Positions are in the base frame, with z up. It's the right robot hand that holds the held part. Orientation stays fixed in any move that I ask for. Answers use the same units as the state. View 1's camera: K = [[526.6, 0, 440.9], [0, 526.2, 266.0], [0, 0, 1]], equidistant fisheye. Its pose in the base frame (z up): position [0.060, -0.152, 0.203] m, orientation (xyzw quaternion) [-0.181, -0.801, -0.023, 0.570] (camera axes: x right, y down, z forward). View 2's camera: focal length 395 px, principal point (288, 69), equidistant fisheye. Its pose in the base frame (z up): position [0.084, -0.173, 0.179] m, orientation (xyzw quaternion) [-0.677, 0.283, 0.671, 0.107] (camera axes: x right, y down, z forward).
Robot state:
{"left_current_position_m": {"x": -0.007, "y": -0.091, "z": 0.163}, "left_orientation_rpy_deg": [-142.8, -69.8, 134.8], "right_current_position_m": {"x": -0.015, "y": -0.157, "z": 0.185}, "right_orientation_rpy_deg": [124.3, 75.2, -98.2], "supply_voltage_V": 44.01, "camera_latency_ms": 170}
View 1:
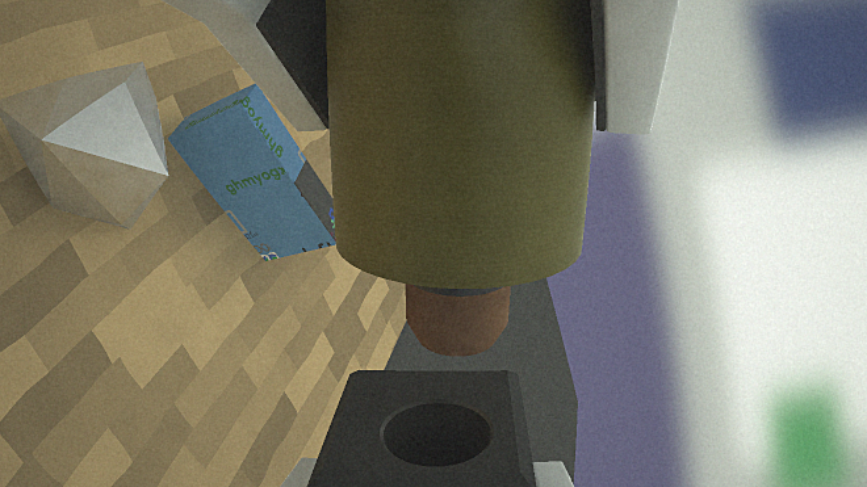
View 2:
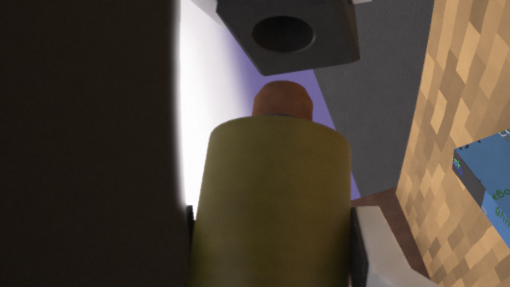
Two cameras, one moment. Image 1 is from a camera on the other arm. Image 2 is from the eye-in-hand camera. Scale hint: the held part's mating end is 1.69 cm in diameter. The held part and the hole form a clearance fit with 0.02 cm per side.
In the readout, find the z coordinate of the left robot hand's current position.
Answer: 0.163 m
